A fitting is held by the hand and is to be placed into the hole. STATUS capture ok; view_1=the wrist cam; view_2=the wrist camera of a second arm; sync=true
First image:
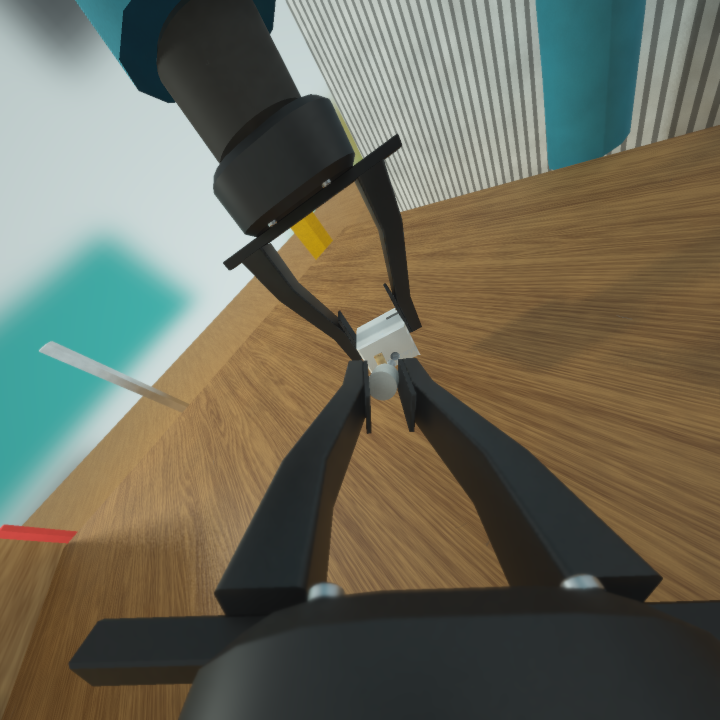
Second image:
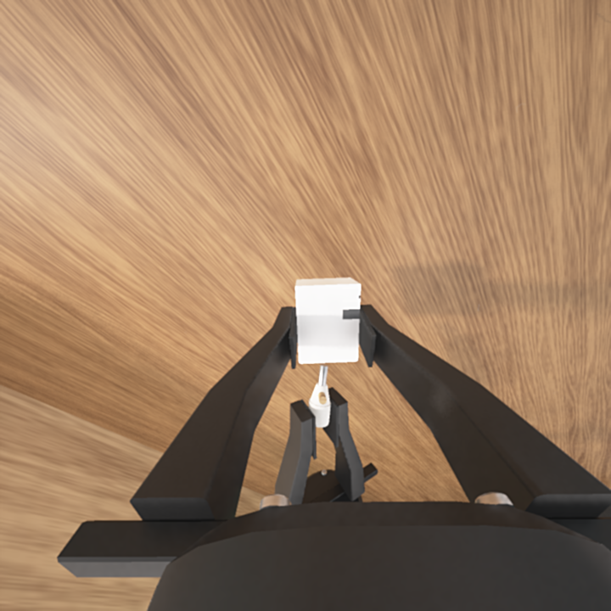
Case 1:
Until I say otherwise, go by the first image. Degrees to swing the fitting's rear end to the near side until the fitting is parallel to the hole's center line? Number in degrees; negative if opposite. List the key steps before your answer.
Tip at [391, 363]
30 mm back along its center line: [384, 379]
If it were straight, that would be at [398, 387]
The difference has a component of 10.4 px to the near side
At about 1.58 px/mm, that's 10.4 / 1.58 = 6.6 mm
Its rear end leans asin(6.6 / 30) = 13° that way, so its tip points to the far side
Final answer: -13
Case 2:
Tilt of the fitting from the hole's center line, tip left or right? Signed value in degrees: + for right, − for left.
11
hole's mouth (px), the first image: [395, 356]
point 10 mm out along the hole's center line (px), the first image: [397, 362]
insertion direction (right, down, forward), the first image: [-0.01, -0.41, 0.91]
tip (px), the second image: [324, 365]
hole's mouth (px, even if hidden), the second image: [329, 349]
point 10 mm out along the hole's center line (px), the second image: [329, 362]
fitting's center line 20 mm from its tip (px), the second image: [321, 392]
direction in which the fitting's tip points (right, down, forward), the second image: [0.11, -0.99, -0.02]
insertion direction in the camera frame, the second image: [-0.03, -0.96, -0.27]
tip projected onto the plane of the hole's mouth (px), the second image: [324, 351]
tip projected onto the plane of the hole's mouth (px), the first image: [389, 357]
